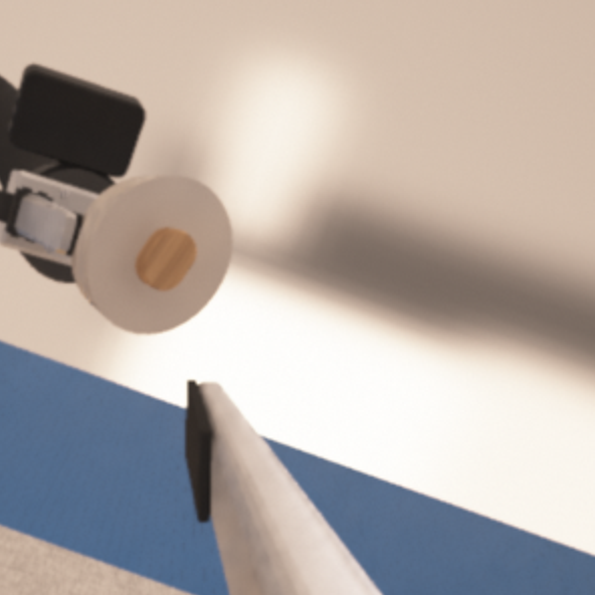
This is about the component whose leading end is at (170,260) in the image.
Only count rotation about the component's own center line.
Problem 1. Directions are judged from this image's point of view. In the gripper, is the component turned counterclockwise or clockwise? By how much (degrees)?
Clockwise, 18°
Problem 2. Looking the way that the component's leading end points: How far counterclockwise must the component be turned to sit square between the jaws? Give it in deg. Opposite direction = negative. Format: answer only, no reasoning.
-18
